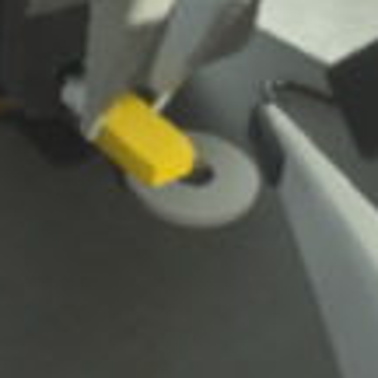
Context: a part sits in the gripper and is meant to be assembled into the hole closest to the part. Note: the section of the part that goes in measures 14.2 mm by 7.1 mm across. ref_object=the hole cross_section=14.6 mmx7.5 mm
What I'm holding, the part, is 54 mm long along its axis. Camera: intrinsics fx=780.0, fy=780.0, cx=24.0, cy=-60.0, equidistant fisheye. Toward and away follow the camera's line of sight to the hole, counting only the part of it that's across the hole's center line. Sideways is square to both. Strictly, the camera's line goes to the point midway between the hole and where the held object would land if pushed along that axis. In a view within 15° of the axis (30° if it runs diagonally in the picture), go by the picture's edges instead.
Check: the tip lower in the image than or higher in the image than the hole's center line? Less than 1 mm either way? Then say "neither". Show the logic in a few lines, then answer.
Tip at [79, 86], hole at [71, 69]
Gap along the axis ≈ 6.2 mm
Pushed straight in, it lands at [69, 77]
Its miss has a component of 7.2 px toward the bottom of the picture
Scale that way ≈ 2.7 px/mm
Offset = 7.2 / 2.7 = 2.7 mm
Answer: Lower
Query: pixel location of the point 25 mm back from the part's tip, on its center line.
[120, 122]
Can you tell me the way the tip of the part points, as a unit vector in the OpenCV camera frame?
[-0.51, -0.37, 0.78]
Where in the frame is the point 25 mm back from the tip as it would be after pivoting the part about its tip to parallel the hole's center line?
[120, 122]
